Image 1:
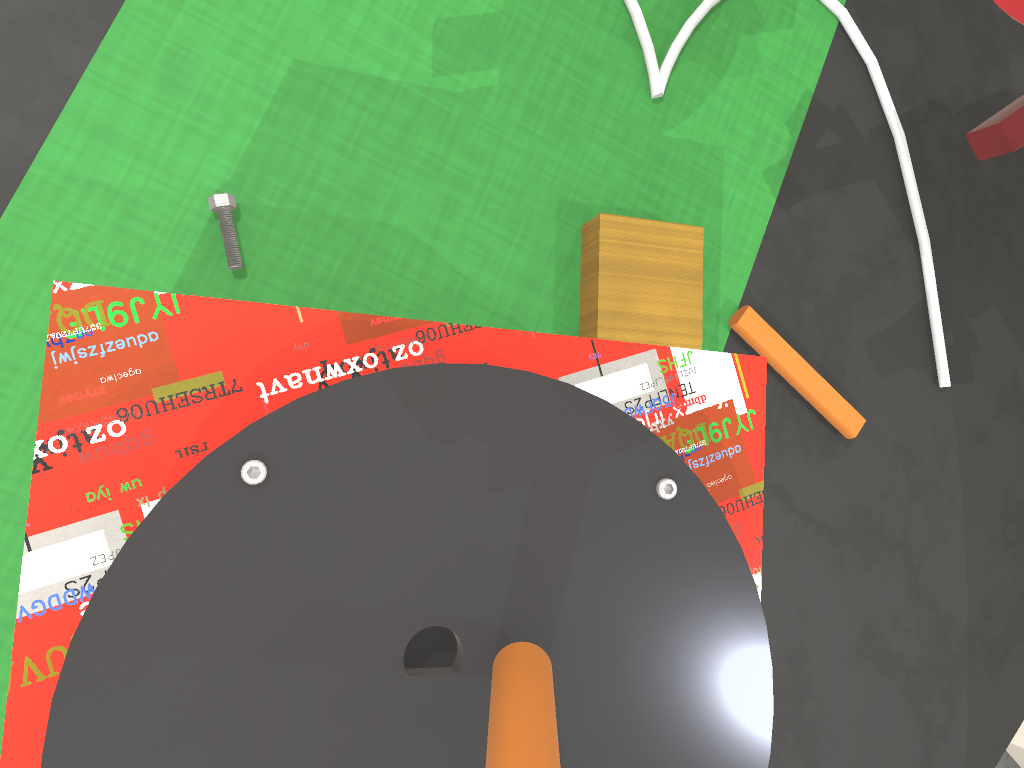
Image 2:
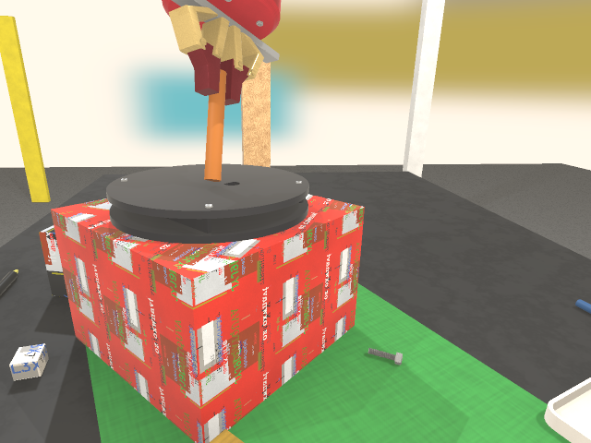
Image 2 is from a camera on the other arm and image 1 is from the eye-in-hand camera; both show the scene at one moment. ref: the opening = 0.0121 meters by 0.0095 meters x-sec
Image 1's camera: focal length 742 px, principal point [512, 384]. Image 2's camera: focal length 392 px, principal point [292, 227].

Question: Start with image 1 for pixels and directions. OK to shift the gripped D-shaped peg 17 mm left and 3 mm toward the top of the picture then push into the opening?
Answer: No. Tilt the gripped D-shaped peg's back end 18.3° right and 11.4° toward the top of the picture, pivoting on its tip. Twist it 5.6° clockwise, as seen from its back end. Then make that move, and push it straight in.
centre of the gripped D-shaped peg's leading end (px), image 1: [522, 669]
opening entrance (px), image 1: [433, 657]
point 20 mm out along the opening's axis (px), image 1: [458, 689]
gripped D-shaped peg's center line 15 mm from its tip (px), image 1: [522, 712]
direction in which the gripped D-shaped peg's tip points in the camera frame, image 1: [0.01, -0.13, 0.99]
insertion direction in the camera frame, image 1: [-0.31, 0.07, 0.95]
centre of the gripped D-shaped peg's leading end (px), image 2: [212, 180]
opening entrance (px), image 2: [232, 183]
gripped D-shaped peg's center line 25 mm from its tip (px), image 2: [214, 145]
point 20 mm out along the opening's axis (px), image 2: [231, 156]
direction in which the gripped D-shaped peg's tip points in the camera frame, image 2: [-0.05, 1.00, -0.03]
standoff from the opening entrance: 5 mm
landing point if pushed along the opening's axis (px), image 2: [212, 187]
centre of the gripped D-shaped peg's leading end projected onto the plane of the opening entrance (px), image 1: [514, 662]
